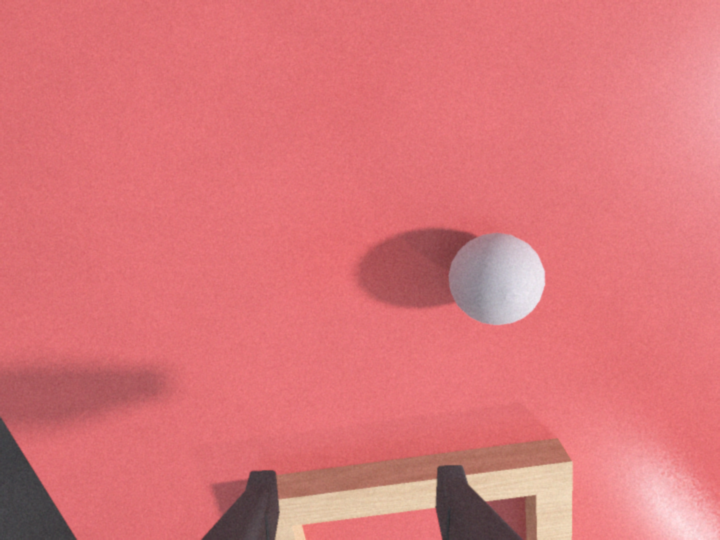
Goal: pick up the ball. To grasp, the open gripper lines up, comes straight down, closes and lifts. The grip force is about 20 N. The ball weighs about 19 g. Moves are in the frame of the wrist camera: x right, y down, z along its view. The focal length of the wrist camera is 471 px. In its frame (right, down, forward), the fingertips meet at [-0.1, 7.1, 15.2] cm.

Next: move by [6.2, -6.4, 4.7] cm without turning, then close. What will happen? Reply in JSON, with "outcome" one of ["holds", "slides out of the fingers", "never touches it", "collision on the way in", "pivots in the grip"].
{"outcome": "holds"}

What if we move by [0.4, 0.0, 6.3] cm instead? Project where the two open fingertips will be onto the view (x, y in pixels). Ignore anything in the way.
[311, 427] and [423, 424]

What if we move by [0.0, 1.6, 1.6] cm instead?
[286, 516] and [428, 512]

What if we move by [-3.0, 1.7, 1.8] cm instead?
[204, 517] and [346, 512]
